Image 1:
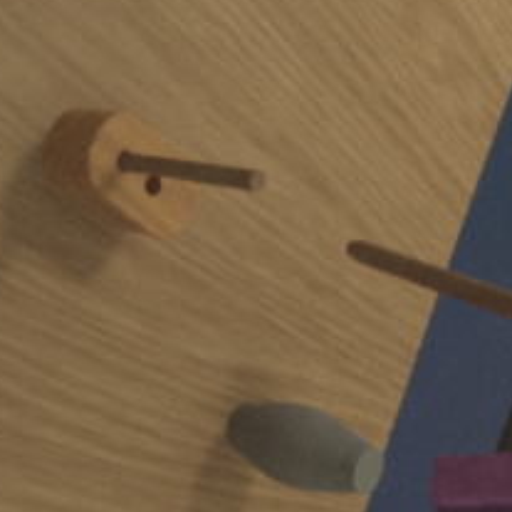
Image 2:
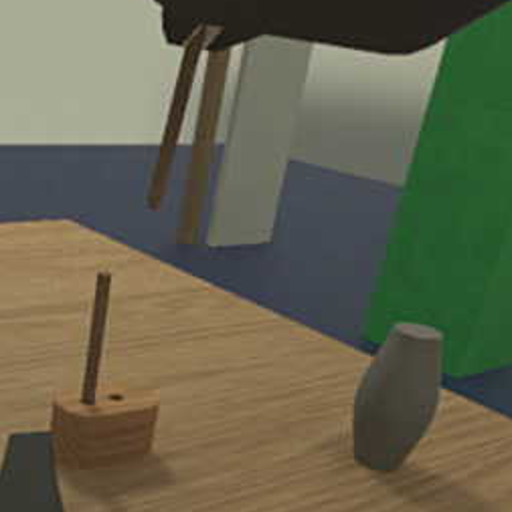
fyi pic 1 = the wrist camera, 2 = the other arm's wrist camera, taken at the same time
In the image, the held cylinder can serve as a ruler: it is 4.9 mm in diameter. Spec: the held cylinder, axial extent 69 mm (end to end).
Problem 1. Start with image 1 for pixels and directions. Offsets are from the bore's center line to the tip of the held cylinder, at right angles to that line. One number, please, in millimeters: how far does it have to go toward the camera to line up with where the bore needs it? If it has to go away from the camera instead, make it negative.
-4.2 mm
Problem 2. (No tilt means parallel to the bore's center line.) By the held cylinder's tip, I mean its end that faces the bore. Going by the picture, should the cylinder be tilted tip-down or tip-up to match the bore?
tip-down
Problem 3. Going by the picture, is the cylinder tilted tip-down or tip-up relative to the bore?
tip-up
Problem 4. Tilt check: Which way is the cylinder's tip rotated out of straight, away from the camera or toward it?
The tip is rotated 2° away from the camera.
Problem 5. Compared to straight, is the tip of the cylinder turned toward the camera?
No
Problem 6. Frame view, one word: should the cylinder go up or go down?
up
